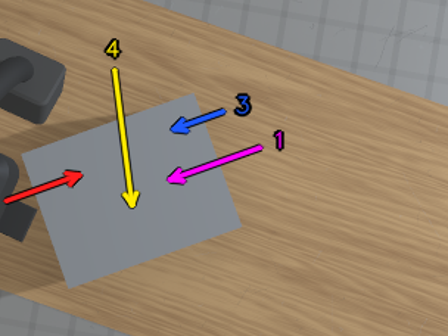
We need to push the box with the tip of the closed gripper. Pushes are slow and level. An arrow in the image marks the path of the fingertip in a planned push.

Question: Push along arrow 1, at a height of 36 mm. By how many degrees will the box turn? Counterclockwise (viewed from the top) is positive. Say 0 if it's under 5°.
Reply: 0
